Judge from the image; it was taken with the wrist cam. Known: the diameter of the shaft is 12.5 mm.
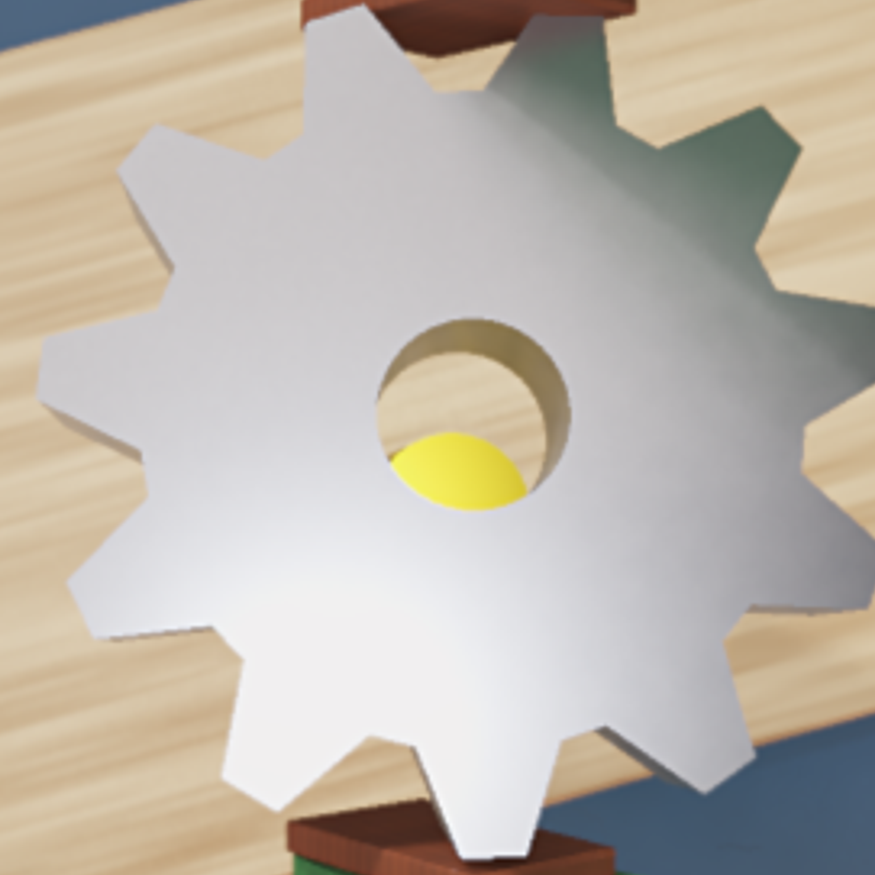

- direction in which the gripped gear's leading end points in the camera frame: [-0.02, 0.10, 1.00]
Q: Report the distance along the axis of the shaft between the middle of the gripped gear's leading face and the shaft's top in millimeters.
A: Can't tell exactly from nearly end-on: probably 0 to 14 mm. A look from the side would settle it.
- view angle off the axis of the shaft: 5°
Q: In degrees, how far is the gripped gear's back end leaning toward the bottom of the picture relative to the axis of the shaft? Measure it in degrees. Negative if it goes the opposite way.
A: -6
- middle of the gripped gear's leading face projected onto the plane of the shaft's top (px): (447, 443)
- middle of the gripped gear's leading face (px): (457, 440)
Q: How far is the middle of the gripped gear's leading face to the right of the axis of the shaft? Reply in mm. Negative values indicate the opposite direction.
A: -0.4
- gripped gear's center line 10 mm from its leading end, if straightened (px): (471, 435)
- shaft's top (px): (452, 510)
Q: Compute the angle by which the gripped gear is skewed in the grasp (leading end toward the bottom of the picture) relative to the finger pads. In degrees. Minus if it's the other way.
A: 8
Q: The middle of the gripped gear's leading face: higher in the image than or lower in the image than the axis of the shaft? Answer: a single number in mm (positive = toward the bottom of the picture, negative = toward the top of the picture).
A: -5.4
